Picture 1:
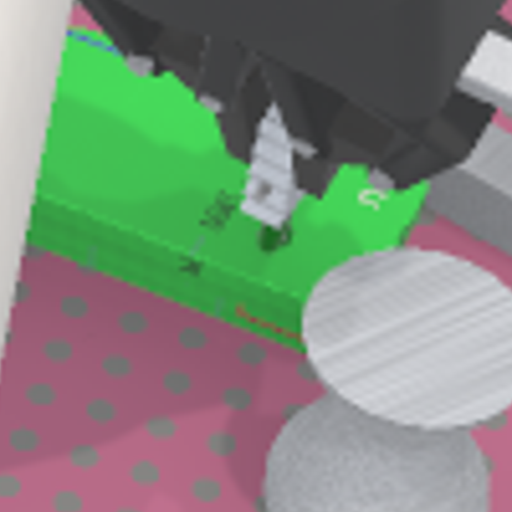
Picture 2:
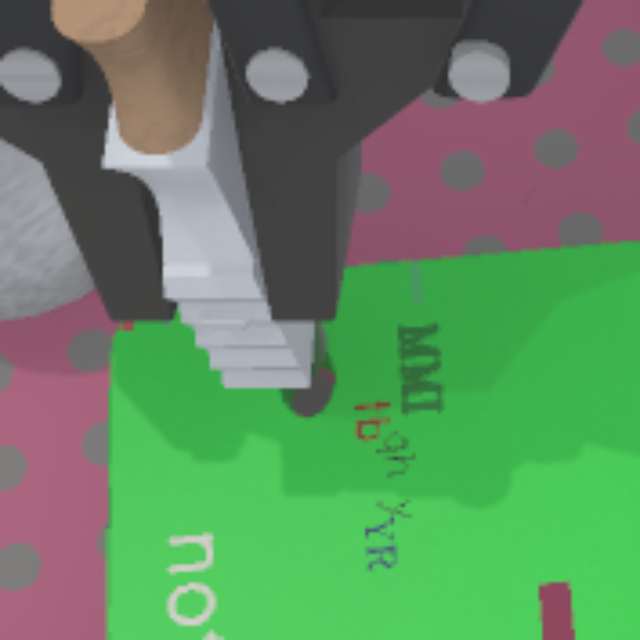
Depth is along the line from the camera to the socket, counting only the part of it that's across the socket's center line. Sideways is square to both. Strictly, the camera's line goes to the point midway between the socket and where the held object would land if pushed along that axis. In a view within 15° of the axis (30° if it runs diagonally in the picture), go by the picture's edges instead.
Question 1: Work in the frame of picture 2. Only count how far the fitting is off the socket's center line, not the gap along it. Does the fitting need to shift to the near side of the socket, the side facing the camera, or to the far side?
near

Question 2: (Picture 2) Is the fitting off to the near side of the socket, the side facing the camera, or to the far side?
far

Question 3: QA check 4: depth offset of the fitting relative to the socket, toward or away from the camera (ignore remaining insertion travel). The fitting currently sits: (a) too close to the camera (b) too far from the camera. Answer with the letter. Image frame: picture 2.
b

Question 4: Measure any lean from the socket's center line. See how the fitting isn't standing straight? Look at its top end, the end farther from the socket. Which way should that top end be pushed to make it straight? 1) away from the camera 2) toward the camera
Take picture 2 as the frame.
2

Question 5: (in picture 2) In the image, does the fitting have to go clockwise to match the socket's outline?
No.

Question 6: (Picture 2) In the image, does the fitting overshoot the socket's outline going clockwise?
Yes.

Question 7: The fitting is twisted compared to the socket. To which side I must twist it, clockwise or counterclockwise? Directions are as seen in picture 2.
Counterclockwise

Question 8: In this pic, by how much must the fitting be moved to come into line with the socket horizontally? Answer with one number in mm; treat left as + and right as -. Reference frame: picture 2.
+1.2 mm

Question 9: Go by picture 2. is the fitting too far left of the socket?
no

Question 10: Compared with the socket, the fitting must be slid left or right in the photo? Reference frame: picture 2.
Left
